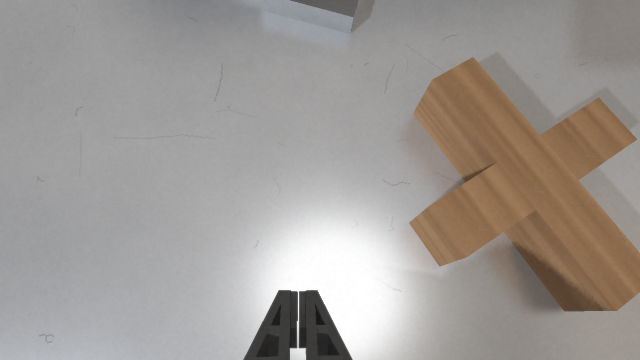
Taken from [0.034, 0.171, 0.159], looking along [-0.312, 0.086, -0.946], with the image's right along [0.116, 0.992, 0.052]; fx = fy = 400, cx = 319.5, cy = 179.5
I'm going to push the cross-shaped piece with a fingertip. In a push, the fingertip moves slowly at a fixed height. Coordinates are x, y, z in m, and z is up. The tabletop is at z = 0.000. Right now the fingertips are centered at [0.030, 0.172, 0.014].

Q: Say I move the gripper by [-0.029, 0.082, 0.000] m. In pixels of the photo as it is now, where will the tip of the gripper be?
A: [501, 198]

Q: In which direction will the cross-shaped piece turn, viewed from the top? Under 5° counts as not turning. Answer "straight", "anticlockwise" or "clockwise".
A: straight

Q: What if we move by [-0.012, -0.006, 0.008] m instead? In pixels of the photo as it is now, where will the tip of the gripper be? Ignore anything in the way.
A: [276, 266]
